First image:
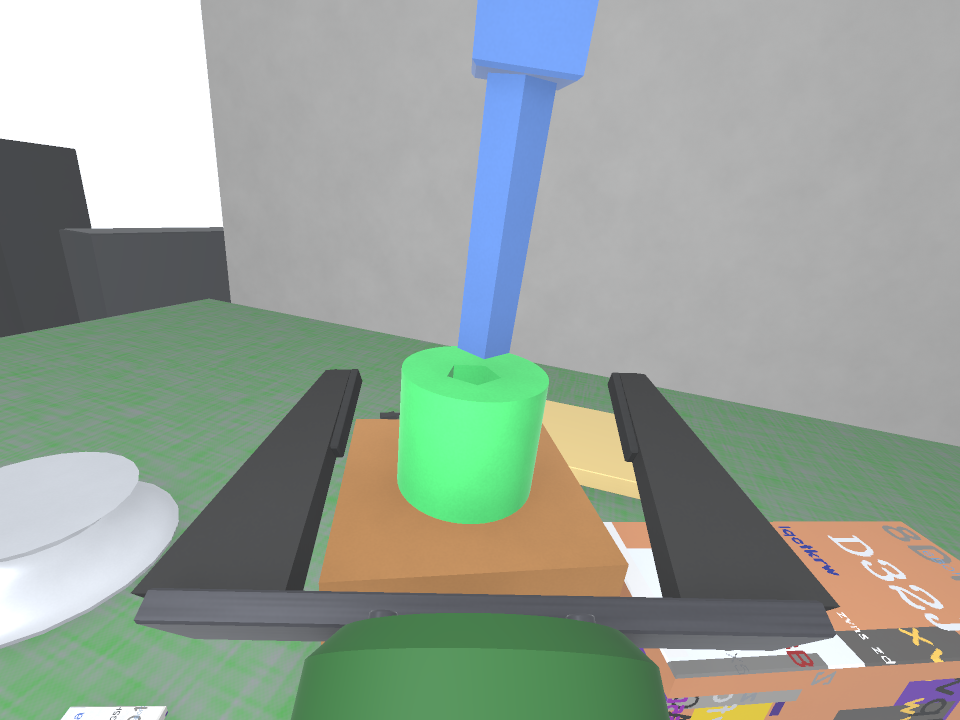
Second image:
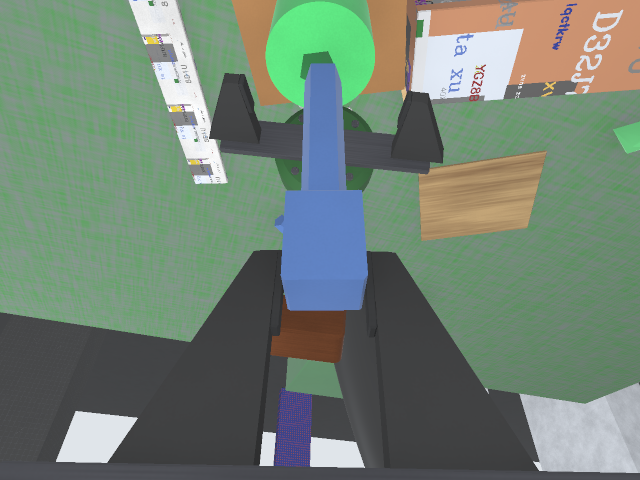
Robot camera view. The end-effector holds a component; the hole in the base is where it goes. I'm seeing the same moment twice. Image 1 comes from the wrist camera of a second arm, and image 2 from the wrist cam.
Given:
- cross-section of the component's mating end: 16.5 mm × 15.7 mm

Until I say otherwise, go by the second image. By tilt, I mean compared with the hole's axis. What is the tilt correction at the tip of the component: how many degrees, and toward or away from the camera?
8° away from the camera
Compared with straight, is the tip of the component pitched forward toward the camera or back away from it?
The tip is pitched forward toward the camera.
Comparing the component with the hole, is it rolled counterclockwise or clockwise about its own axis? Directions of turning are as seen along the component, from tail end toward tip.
Clockwise
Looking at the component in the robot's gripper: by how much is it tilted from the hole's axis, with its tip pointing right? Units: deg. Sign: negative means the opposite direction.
-1
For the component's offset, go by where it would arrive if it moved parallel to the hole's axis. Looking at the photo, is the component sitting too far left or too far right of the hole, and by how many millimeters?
Too far right, 2.3 mm
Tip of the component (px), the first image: (483, 346)
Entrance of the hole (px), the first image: (473, 373)
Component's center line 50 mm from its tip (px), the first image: (507, 179)
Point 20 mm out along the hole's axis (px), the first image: (479, 314)
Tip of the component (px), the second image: (323, 77)
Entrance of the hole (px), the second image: (318, 69)
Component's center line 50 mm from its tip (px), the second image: (323, 162)
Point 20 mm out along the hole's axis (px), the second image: (317, 92)
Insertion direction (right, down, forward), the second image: [0.02, -0.76, 0.65]
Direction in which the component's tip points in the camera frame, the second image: [0.00, -0.85, 0.53]
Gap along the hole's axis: 9.4 mm
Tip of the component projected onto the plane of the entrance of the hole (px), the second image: (323, 67)
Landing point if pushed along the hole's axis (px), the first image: (480, 373)
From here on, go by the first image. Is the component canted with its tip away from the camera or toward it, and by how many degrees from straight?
Tip away from the camera, 8°
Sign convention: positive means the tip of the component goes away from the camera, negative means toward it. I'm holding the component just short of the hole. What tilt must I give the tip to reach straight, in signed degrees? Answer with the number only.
-8
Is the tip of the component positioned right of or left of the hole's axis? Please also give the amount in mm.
Right, 2.3 mm
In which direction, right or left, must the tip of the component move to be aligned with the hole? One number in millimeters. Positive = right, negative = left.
-2.3
